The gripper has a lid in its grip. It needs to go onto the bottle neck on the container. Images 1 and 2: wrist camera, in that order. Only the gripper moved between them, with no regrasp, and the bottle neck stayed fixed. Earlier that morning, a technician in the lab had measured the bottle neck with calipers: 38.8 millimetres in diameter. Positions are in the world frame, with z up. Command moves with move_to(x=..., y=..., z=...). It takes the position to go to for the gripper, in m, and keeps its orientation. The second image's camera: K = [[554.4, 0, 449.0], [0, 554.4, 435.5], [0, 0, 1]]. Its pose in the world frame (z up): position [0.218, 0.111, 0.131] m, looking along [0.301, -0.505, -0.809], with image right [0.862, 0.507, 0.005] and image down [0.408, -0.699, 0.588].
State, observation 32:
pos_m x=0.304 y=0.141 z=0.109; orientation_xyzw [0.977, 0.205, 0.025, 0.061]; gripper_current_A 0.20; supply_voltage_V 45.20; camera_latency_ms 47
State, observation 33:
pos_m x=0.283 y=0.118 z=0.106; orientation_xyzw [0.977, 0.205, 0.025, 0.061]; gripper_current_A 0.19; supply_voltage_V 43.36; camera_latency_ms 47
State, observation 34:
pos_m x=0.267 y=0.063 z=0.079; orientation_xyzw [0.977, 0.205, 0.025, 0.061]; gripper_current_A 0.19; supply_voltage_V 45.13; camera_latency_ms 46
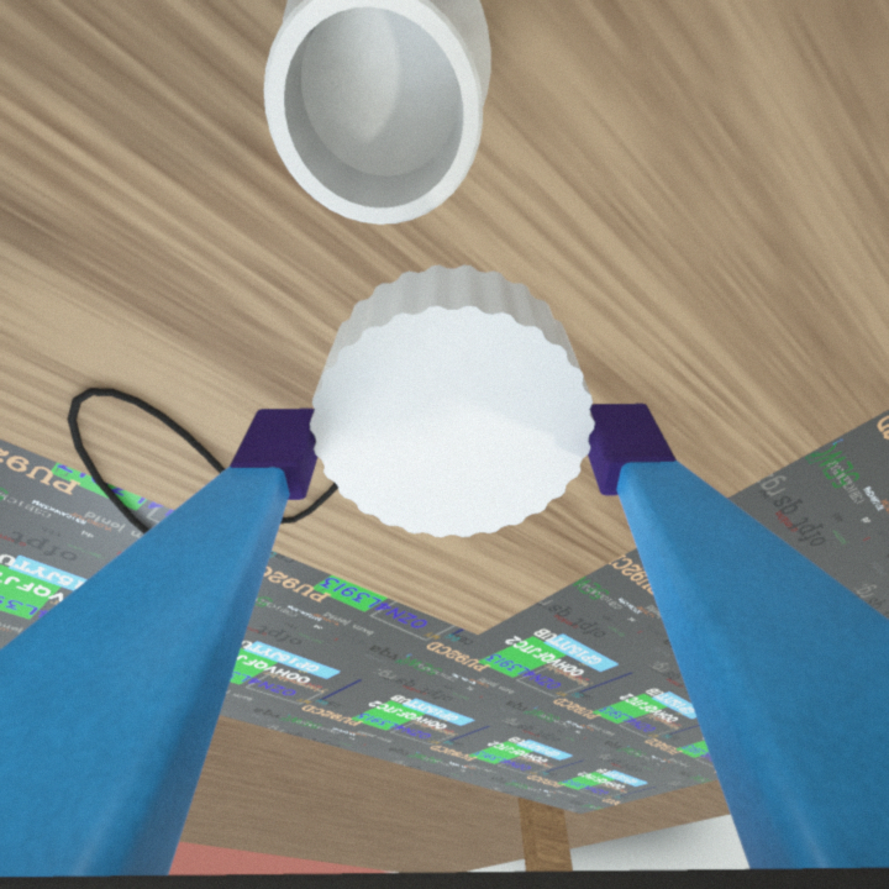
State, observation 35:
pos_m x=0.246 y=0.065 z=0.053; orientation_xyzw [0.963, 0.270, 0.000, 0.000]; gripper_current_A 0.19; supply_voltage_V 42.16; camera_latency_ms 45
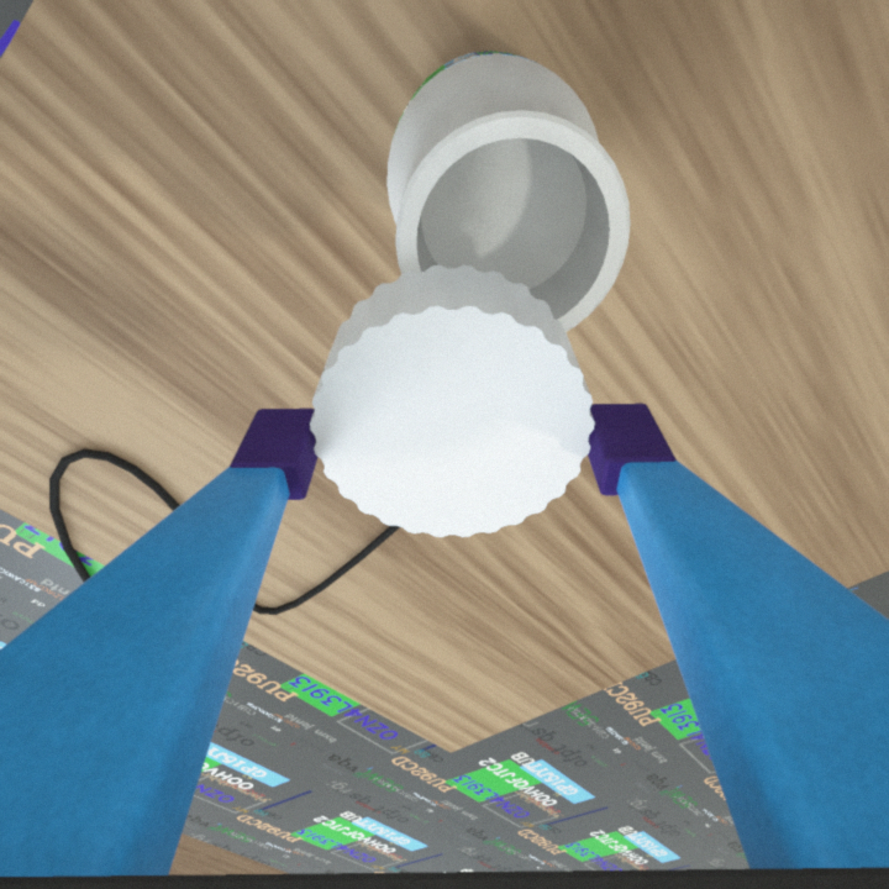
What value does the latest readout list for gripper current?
0.19 A
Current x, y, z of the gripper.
x=0.246 y=0.065 z=0.053
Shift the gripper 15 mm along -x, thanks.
move_to(x=0.231, y=0.065, z=0.053)
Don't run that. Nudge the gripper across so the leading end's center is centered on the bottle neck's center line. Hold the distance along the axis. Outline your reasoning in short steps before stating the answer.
Now at x=0.246 y=0.065 z=0.053
Move by x=-0.003 y=0.026 z=0.000
x: 0.246 - 0.003 = 0.243
y: 0.065 + 0.026 = 0.091
z: 0.053 + 0.000 = 0.053
Answer: move_to(x=0.243, y=0.091, z=0.053)
